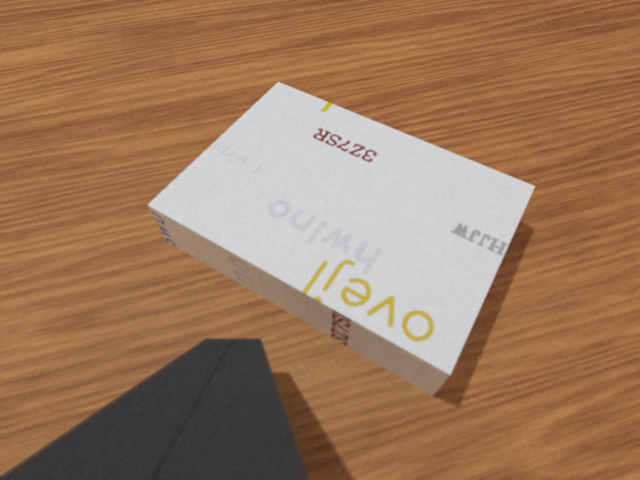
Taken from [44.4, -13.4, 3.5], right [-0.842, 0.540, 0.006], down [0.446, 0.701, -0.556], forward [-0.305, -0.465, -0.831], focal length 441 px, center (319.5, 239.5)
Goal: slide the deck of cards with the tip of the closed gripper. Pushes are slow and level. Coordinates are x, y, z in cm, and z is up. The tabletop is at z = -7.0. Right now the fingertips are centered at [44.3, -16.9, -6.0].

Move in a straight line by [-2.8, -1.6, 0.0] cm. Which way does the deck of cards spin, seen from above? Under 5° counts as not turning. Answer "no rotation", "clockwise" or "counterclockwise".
no rotation
